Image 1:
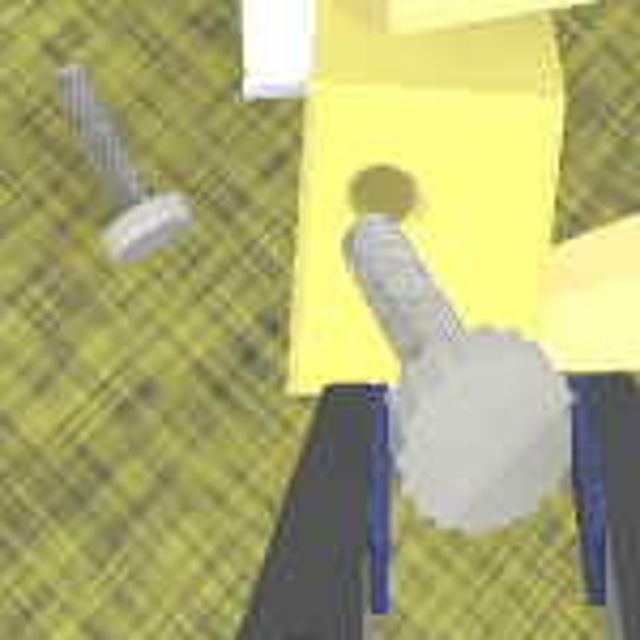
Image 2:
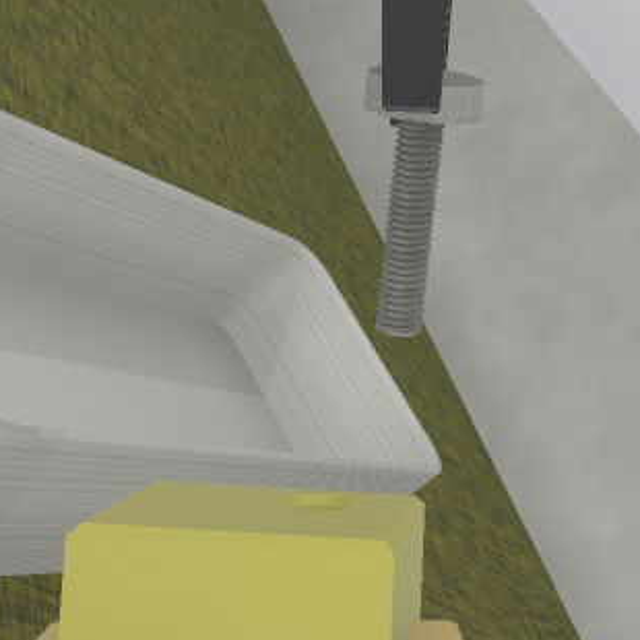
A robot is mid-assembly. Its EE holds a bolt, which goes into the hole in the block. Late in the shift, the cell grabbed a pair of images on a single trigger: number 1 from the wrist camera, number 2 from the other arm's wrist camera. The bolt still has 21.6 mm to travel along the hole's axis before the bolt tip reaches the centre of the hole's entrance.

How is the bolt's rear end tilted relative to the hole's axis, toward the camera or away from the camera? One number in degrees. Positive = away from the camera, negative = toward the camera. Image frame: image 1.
-5.5

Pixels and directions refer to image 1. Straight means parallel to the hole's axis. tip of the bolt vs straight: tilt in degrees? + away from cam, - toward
+5.5°
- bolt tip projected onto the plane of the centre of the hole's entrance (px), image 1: (375,123)
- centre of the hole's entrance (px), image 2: (317,502)
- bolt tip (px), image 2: (398,328)
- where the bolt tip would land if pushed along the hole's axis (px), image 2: (390,504)
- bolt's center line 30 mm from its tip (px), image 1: (478,424)
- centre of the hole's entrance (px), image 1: (381,202)

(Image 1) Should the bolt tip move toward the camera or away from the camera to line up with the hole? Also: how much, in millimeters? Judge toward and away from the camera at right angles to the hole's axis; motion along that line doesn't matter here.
away, 9.0 mm

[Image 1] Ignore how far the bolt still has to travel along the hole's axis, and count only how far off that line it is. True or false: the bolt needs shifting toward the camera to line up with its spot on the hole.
False
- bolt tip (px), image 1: (371,242)
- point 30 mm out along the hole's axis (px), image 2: (330,258)

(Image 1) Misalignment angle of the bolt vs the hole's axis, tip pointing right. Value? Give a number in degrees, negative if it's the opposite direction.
-16.6

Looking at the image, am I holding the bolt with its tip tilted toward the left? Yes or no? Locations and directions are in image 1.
Yes
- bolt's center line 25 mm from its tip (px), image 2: (419,136)
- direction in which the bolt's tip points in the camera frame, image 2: [-0.12, 0.98, 0.17]
